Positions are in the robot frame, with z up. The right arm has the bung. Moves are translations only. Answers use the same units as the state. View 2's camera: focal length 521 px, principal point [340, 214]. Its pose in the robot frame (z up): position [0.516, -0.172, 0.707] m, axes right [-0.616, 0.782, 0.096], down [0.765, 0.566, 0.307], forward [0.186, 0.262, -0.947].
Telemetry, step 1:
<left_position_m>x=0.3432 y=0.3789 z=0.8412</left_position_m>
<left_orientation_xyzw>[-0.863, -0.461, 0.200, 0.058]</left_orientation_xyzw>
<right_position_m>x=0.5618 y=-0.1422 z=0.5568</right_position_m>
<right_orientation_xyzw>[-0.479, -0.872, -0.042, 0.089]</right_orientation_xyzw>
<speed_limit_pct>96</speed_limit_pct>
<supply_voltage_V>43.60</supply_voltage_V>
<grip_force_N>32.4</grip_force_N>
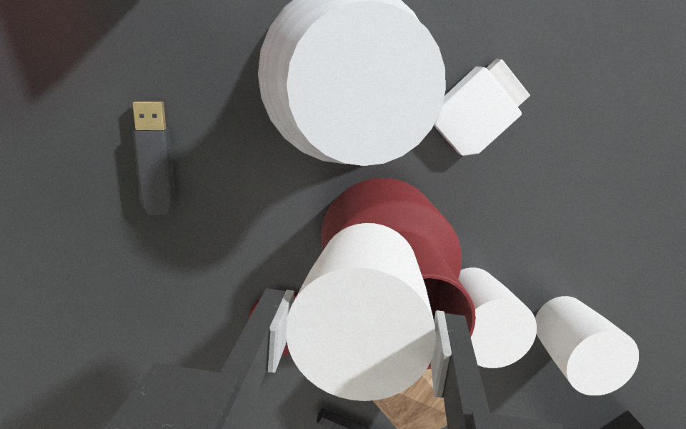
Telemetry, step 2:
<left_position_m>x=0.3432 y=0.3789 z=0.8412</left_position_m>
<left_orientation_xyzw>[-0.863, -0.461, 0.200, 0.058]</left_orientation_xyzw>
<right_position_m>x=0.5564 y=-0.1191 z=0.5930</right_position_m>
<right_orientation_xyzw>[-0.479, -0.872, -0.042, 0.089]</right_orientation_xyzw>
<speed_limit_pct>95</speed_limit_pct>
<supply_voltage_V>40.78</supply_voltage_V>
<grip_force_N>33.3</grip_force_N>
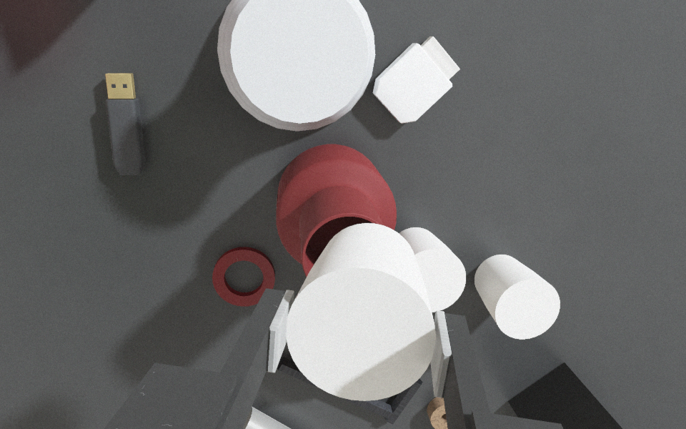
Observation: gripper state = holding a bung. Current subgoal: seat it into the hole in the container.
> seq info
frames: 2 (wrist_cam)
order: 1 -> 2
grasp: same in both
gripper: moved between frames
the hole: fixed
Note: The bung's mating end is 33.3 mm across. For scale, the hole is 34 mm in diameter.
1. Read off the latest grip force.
33.3 N
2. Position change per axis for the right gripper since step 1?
x=-0.0054 y=0.0231 z=0.0362
